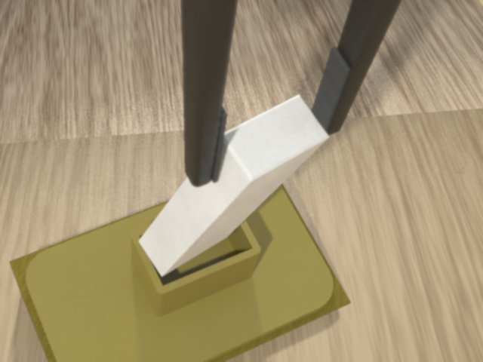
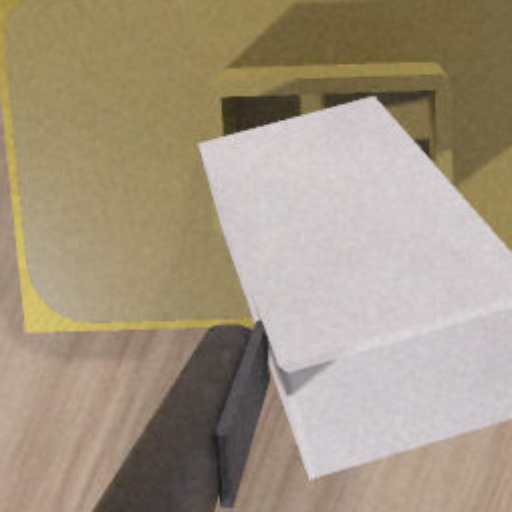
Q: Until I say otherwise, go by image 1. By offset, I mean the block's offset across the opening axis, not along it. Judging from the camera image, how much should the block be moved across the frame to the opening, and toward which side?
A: 5 mm toward the right
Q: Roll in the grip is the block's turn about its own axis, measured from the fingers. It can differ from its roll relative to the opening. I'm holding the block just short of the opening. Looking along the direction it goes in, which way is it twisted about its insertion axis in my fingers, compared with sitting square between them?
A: Counterclockwise
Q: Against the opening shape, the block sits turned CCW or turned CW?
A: CCW
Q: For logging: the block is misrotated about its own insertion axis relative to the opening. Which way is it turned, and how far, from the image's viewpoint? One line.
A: counterclockwise 11 degrees
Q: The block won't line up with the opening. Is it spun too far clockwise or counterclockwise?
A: It's spun 11° too far counterclockwise.
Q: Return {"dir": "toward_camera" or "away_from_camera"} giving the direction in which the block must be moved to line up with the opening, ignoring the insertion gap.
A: {"dir": "away_from_camera"}
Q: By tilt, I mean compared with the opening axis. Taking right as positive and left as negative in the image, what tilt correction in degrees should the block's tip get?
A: 15°
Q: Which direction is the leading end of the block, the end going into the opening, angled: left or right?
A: left
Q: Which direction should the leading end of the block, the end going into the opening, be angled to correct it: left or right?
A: right
